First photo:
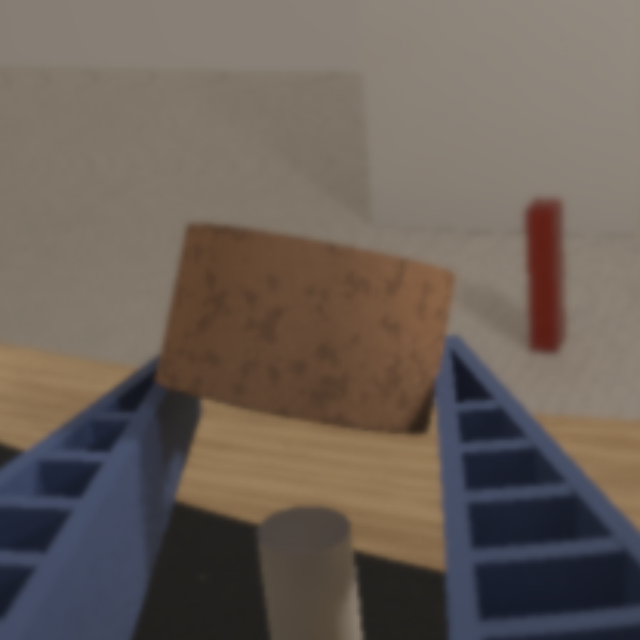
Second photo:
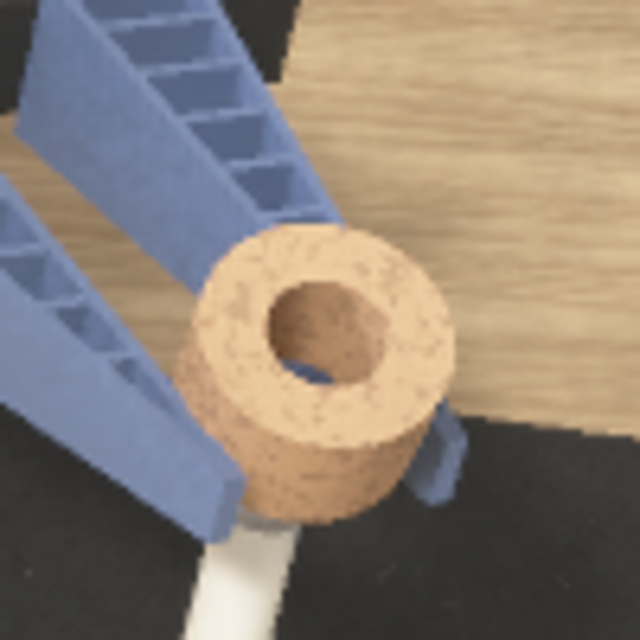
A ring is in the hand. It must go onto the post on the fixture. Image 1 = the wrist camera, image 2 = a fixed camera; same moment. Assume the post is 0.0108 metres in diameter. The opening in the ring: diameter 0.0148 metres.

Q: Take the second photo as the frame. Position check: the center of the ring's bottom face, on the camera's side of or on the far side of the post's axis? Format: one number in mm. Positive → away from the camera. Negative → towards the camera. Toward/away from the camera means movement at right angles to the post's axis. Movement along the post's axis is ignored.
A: -1.1
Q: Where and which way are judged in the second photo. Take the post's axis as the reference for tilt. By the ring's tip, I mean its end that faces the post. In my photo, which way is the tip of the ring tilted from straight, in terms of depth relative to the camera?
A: Away from the camera
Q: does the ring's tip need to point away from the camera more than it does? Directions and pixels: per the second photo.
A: no
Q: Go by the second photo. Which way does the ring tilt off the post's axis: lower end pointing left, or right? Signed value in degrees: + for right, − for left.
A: -5
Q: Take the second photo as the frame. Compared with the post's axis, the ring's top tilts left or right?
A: right
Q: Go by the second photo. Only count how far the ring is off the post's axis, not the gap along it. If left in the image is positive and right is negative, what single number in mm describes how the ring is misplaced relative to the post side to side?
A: -1.2 mm
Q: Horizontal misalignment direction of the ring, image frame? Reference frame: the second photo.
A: right
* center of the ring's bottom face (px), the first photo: (291, 409)
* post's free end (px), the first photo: (303, 529)
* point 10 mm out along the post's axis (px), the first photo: (295, 455)
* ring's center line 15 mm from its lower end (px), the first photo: (315, 279)
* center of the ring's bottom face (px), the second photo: (293, 412)
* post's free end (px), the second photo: (259, 509)
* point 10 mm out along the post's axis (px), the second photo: (276, 441)
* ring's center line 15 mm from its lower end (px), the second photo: (320, 348)
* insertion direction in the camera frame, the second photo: [-0.14, 0.78, 0.61]
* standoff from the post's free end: 15.1 mm
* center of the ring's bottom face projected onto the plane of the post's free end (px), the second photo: (267, 515)
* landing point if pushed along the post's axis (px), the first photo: (303, 522)
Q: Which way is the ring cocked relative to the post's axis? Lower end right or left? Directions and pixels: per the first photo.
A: left
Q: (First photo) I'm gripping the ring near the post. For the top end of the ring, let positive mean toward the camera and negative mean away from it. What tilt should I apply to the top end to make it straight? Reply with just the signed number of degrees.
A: 23
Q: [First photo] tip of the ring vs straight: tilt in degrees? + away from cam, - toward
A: -23°
